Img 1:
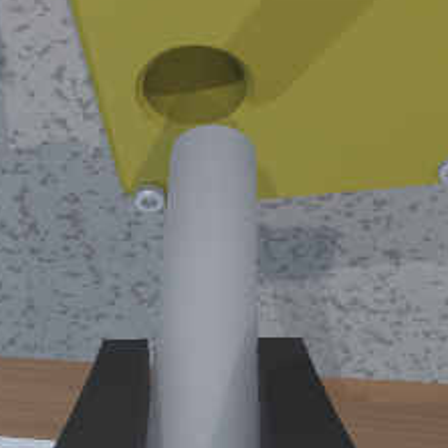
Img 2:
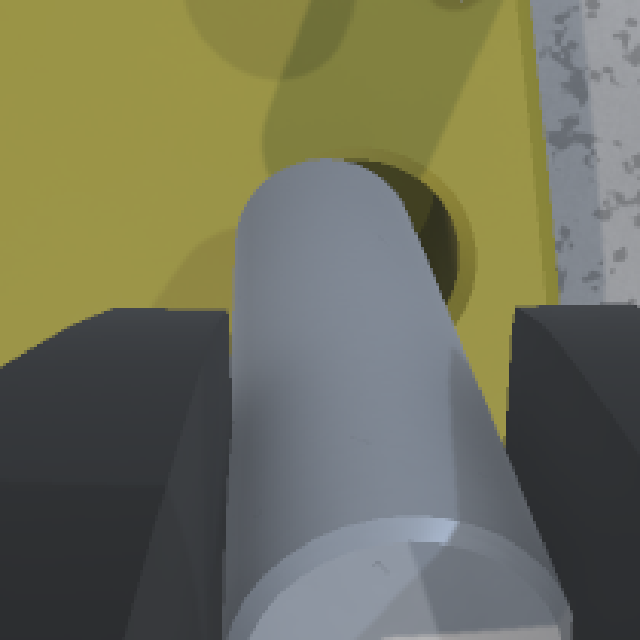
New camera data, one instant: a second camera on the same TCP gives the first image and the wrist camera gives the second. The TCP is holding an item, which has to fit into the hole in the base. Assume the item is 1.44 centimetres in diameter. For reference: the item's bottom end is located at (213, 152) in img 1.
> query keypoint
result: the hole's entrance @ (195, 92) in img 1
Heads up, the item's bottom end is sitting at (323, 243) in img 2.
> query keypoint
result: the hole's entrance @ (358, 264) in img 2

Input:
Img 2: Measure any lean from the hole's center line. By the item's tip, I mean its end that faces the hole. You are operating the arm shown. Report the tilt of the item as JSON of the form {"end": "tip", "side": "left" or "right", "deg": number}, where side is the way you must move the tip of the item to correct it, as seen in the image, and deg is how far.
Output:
{"end": "tip", "side": "right", "deg": 2}
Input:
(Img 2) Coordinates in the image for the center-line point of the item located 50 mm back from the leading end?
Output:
(375, 530)
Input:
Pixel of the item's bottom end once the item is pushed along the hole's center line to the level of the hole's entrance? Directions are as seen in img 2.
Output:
(323, 211)
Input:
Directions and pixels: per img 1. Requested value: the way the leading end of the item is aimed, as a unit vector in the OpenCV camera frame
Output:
[0.03, -0.68, 0.73]
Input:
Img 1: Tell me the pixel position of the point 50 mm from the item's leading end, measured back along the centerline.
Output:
(203, 422)
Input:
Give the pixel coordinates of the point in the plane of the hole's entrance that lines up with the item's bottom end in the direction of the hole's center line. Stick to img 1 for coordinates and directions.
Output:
(212, 112)
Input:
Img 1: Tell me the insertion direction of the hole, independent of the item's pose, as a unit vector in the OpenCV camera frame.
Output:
[-0.01, -0.68, 0.73]
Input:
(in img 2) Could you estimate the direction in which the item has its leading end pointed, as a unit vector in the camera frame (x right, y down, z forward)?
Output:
[-0.04, -0.16, 0.99]
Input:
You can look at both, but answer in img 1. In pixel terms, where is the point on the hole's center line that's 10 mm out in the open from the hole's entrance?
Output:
(195, 131)
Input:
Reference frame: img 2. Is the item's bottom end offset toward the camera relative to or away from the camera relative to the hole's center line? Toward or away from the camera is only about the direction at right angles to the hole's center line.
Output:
toward
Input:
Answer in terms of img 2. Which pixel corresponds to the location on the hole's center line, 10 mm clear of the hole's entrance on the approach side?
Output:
(361, 299)
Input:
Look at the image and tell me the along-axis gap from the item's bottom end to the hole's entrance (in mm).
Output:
10.2 mm
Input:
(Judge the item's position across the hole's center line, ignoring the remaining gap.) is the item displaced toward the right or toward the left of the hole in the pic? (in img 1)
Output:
toward the right
